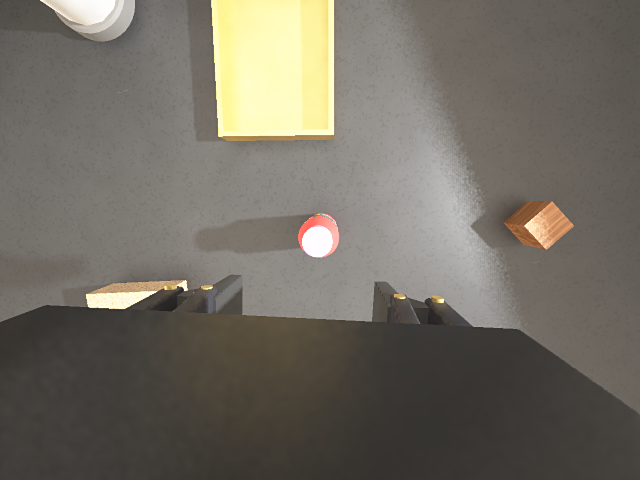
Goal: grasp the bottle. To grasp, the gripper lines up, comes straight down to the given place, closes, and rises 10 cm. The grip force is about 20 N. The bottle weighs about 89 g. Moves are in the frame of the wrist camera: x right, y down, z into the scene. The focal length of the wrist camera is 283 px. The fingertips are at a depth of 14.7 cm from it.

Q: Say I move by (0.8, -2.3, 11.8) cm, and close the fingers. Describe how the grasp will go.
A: It's held firmly, and lifts cleanly.

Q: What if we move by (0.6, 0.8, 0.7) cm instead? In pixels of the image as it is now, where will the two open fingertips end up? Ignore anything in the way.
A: (256, 307) and (381, 313)

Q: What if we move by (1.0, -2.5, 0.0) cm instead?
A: (261, 246) and (392, 252)

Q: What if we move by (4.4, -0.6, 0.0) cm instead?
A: (327, 283) and (459, 289)

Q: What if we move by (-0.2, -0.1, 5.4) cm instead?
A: (260, 279) and (356, 283)
